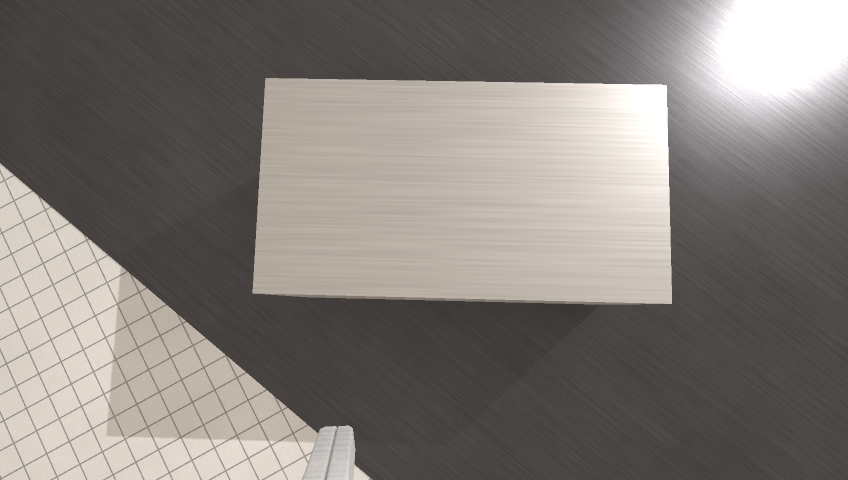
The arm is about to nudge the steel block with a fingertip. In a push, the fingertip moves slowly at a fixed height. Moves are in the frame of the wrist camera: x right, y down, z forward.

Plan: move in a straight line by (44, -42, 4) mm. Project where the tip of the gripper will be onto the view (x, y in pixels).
(519, 260)

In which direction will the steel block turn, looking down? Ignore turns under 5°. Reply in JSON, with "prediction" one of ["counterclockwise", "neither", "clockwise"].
{"prediction": "counterclockwise"}

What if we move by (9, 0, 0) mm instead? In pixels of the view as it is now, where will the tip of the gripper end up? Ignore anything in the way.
(377, 435)

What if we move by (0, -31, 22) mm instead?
(350, 297)

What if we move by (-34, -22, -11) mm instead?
(178, 352)

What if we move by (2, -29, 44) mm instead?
(366, 297)

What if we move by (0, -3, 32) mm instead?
(354, 389)

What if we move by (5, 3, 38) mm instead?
(374, 401)
